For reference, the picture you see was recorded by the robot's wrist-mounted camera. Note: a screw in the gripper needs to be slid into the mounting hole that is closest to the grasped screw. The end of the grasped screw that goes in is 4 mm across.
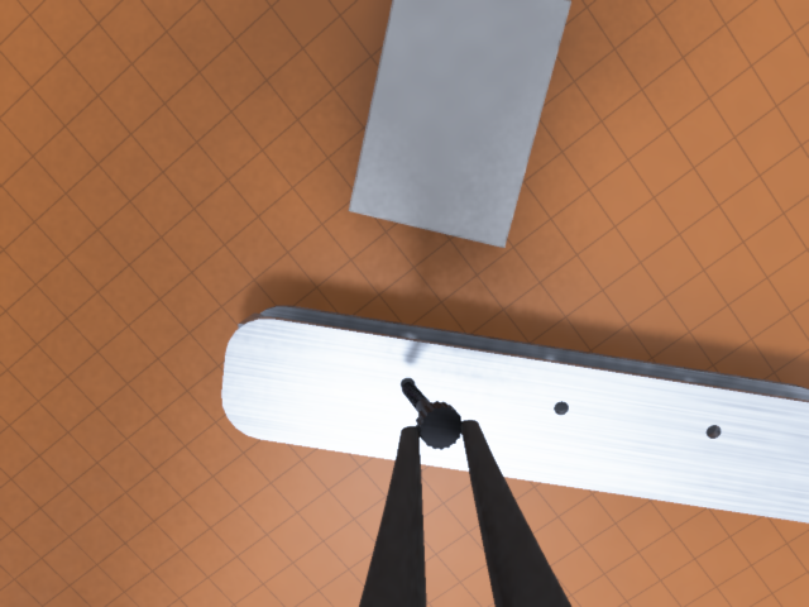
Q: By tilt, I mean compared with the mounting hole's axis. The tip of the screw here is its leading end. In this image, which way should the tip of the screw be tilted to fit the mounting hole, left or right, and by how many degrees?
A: Right, 15 degrees

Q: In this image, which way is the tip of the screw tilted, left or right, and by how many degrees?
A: Left, 15 degrees

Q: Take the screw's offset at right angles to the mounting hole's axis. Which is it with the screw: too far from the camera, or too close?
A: Too close to the camera, 2.5 mm.

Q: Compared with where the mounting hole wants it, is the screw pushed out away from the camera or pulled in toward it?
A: Pulled in

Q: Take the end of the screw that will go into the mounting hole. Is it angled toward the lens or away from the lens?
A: Away from the lens

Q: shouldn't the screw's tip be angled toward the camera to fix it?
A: yes
